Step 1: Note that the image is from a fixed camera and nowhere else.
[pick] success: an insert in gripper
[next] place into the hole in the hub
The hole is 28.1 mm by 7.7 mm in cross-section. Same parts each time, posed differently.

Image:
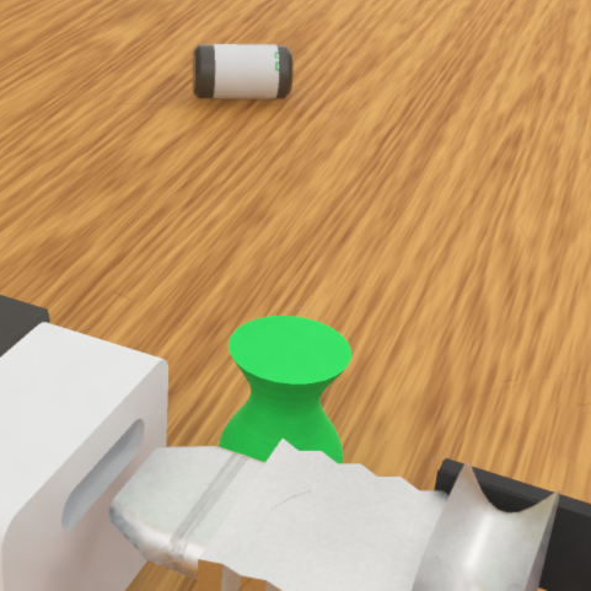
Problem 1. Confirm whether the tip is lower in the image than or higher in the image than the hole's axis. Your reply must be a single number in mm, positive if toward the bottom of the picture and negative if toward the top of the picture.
0
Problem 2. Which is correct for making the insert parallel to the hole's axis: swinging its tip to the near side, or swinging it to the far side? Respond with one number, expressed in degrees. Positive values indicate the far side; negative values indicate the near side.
0
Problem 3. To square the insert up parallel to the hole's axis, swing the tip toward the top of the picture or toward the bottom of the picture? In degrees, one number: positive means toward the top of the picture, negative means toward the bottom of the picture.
0
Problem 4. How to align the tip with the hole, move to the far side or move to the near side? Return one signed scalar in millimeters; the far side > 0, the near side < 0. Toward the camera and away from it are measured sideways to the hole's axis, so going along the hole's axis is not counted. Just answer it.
0
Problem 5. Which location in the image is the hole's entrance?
(105, 472)
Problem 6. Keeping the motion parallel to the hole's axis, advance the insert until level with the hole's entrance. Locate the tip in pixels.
(105, 472)

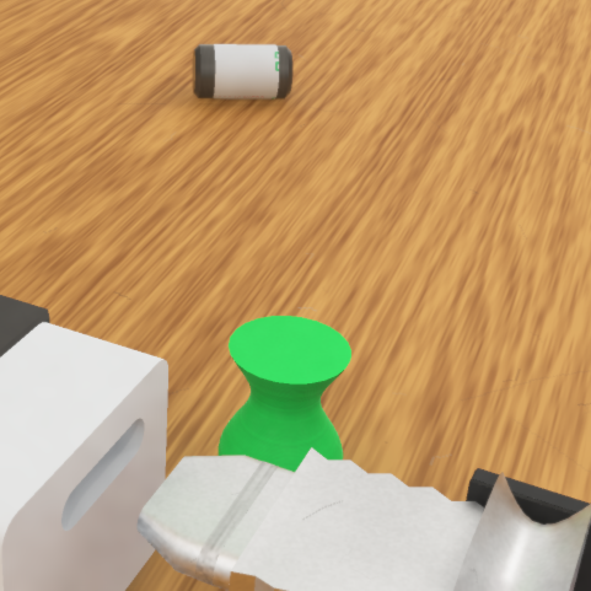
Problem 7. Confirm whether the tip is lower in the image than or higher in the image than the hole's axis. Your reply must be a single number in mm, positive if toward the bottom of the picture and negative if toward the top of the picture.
0
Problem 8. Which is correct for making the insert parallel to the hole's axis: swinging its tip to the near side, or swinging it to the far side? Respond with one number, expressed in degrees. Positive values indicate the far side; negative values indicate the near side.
0
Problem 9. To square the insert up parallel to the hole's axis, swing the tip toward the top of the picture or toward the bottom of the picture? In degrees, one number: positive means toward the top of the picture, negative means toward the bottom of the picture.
0
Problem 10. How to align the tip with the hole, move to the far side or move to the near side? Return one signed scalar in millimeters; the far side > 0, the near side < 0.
0
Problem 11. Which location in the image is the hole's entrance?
(105, 472)
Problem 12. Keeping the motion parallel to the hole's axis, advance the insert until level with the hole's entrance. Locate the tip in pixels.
(105, 471)
